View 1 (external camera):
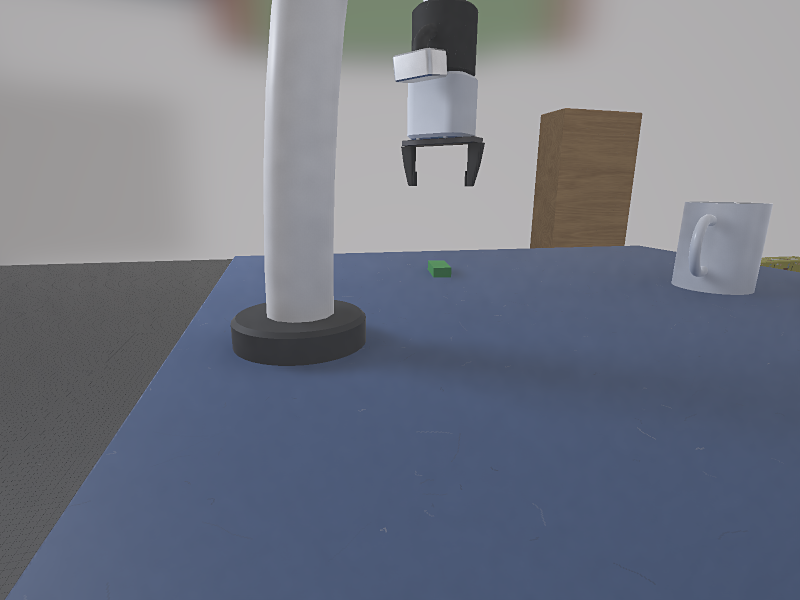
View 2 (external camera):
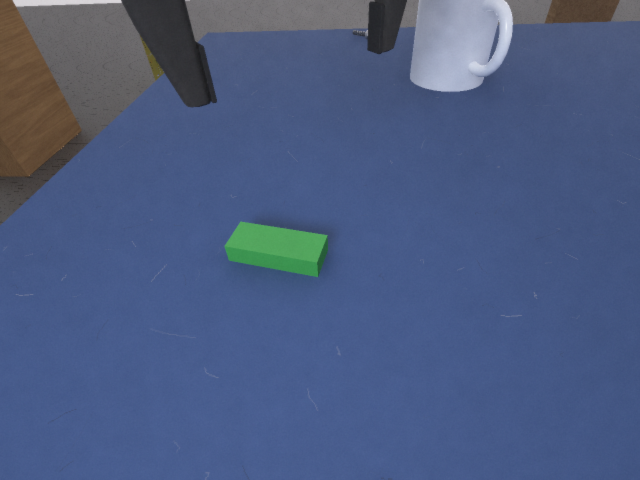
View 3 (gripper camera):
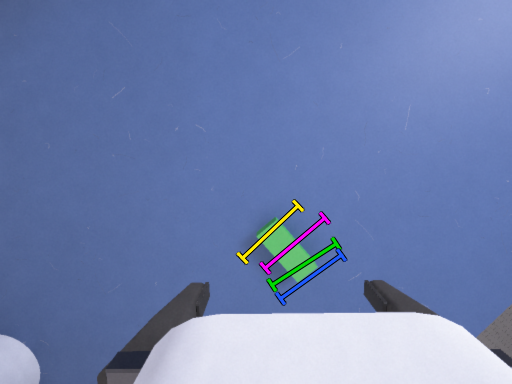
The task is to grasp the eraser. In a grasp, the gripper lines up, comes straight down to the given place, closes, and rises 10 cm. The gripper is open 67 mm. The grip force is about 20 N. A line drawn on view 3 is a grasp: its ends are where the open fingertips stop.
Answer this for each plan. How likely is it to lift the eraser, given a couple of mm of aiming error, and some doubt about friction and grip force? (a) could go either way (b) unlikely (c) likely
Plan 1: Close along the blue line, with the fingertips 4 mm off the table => b
